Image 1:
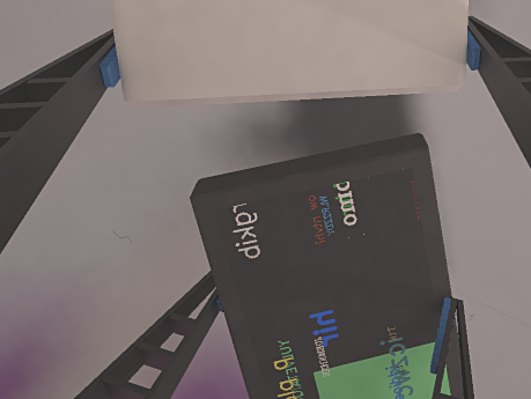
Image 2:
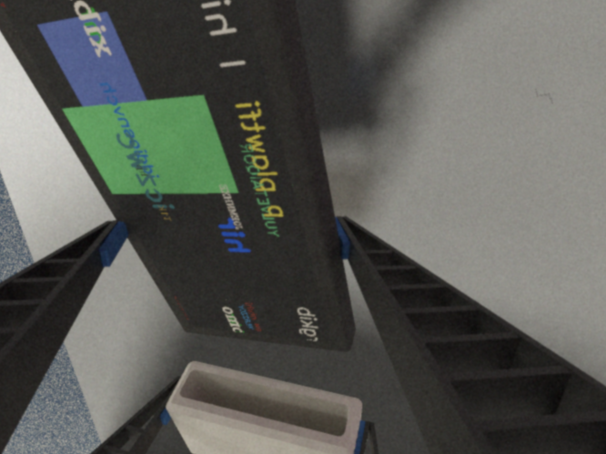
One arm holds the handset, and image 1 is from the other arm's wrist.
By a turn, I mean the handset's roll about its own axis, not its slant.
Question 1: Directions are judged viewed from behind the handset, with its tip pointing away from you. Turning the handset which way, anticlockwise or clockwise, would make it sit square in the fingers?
Anticlockwise
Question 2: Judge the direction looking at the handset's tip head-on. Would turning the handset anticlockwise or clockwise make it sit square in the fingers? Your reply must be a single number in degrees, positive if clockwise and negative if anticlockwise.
23
